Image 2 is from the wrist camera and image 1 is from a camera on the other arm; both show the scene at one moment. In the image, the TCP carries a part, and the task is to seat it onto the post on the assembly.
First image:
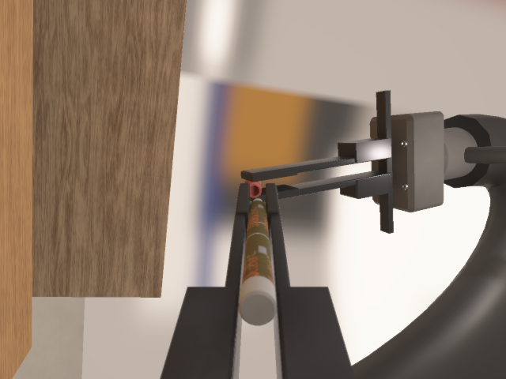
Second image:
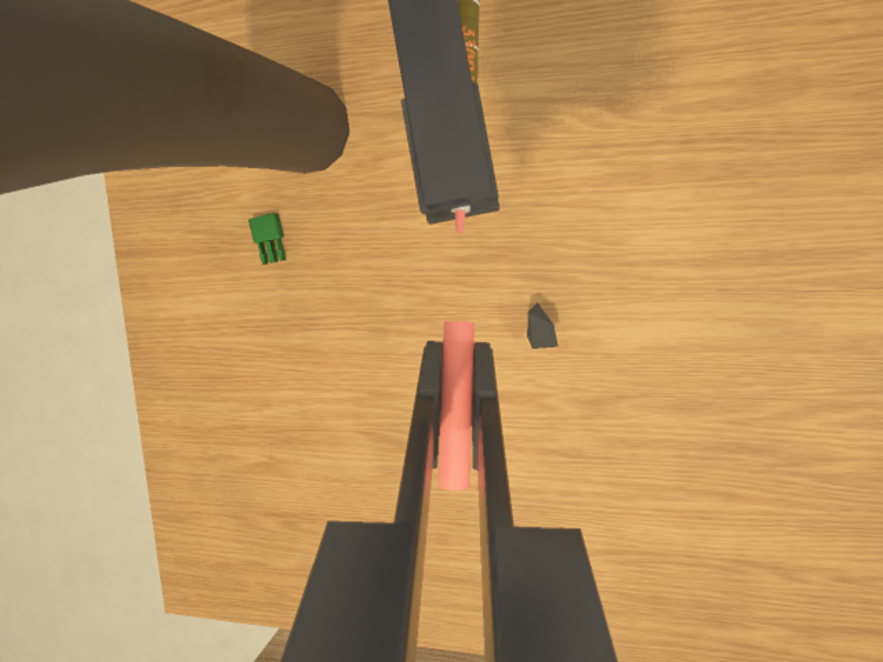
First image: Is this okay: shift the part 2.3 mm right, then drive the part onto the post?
Yes. It's already straight, so go ahead.
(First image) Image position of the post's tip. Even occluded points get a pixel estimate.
[257, 200]
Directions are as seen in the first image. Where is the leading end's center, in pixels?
[254, 190]
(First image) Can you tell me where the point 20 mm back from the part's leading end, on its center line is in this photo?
[254, 185]
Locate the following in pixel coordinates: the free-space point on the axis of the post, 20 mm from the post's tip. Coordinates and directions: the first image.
[257, 193]
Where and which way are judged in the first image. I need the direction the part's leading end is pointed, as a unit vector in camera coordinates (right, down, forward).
[0.00, 0.17, -0.99]
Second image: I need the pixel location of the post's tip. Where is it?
[459, 232]
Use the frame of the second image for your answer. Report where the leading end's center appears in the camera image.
[459, 321]
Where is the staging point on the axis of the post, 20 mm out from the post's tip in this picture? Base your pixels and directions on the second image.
[458, 298]
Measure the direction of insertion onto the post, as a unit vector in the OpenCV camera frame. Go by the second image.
[0.03, -1.00, 0.05]
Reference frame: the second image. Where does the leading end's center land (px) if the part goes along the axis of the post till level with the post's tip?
[461, 234]
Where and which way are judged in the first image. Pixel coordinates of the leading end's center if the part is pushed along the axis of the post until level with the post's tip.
[253, 200]
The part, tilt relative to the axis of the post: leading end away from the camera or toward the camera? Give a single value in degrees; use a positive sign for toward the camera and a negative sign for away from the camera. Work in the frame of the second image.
0.3
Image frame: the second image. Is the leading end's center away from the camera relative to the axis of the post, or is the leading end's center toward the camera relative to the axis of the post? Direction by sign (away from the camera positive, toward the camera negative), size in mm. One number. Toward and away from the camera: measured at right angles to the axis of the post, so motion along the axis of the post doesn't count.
2.3
